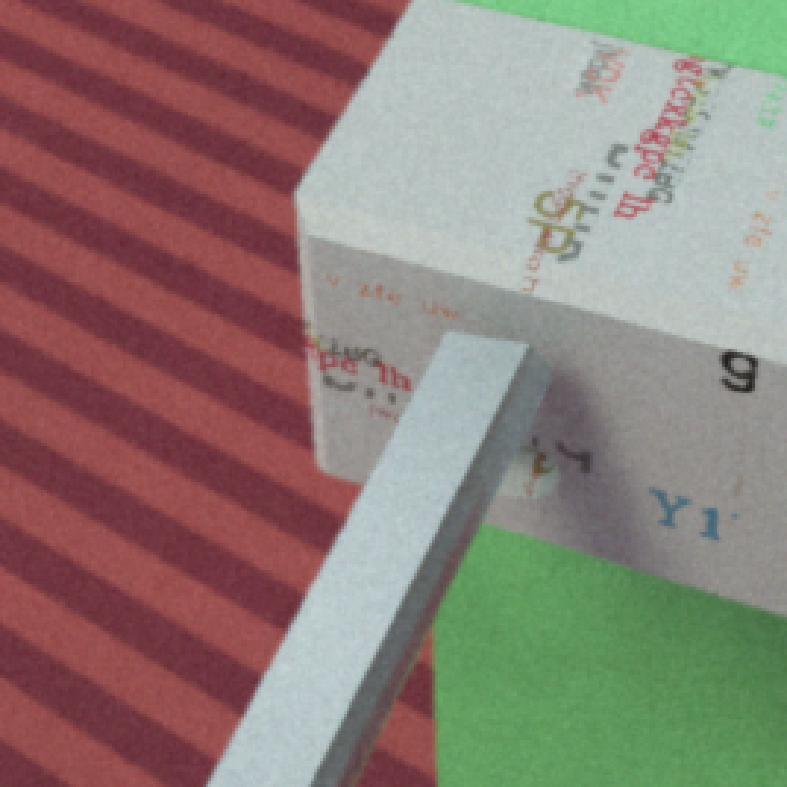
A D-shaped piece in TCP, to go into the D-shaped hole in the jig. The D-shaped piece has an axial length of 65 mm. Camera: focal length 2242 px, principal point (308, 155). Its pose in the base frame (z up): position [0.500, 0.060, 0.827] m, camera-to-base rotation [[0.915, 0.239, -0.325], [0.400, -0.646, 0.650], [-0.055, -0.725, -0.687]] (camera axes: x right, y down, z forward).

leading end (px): (498, 356)
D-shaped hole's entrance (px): (506, 462)
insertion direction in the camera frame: [0.40, -0.65, 0.65]
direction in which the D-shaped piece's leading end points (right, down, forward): [0.44, -0.72, 0.53]
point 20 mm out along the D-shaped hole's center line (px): (402, 686)
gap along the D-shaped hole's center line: 2.3 mm
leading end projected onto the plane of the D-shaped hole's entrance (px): (510, 332)
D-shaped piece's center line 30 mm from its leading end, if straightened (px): (319, 722)
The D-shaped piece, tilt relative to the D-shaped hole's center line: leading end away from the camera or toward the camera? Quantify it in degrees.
toward, 8°
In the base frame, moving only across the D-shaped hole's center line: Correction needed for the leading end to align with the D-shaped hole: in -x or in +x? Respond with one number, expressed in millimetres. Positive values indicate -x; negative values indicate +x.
0.2
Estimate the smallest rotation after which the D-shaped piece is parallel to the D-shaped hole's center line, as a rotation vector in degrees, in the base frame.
[-8, 0, 3]
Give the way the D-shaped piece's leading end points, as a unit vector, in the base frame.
[0.05, 0.99, 0.14]
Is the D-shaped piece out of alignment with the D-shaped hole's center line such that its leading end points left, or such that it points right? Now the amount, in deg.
right, 1°
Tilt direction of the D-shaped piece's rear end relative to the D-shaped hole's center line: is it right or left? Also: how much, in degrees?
left, 1°
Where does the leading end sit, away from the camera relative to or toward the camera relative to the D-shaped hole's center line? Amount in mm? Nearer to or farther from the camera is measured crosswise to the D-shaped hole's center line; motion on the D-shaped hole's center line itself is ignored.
toward, 13.4 mm
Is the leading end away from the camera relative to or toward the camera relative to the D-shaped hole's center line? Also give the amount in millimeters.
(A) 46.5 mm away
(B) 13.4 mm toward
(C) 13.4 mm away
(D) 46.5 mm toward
B
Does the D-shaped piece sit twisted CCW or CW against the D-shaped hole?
It sits twisted 16° CCW.
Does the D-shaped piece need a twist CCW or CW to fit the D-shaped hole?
It needs a 16° twist CW.
